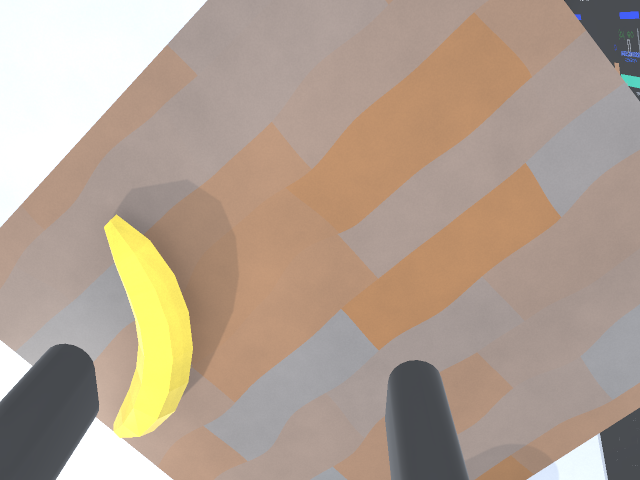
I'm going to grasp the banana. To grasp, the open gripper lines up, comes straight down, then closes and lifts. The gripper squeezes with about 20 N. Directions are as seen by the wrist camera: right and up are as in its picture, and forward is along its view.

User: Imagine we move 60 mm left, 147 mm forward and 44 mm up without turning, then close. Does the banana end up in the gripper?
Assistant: No

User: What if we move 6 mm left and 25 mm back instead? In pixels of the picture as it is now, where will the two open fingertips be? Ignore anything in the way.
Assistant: (3, 423) and (366, 441)
